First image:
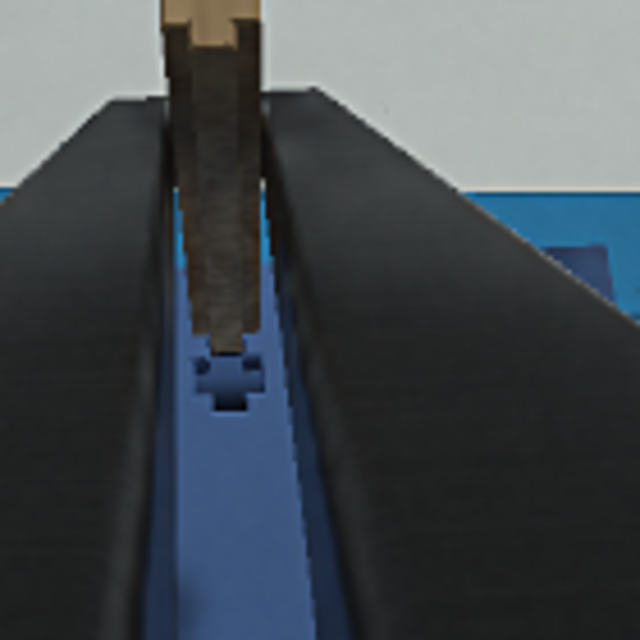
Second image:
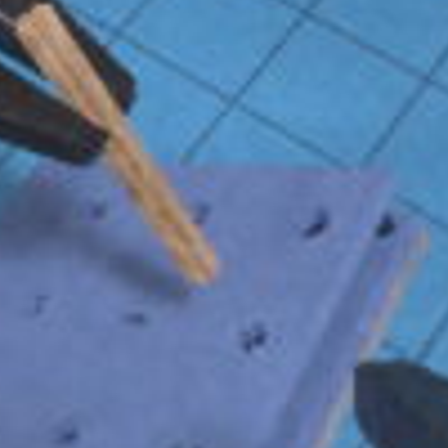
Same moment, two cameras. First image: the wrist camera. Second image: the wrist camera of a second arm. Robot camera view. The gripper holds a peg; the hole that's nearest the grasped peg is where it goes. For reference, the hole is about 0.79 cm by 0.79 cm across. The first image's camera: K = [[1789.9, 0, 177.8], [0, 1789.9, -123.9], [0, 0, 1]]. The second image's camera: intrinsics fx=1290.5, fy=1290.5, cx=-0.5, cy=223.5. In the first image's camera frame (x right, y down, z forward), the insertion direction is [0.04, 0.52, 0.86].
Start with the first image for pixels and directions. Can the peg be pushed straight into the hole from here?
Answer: Yes. It's lined up and straight, so push it straight in.
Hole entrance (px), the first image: (227, 376)
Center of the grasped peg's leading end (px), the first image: (225, 319)
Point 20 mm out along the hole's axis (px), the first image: (224, 325)
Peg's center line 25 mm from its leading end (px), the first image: (221, 236)
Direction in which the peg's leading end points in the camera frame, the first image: [0.04, 0.53, 0.85]
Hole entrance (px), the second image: (248, 335)
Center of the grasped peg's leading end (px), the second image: (204, 272)
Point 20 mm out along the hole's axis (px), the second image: (209, 277)
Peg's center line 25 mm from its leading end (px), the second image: (151, 193)
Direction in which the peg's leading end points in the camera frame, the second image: [0.52, 0.66, 0.55]
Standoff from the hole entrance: 22 mm
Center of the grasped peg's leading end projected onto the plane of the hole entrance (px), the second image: (248, 336)
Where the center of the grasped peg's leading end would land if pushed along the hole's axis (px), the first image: (229, 376)
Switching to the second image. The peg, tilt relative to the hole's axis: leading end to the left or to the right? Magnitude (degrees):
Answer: 0°
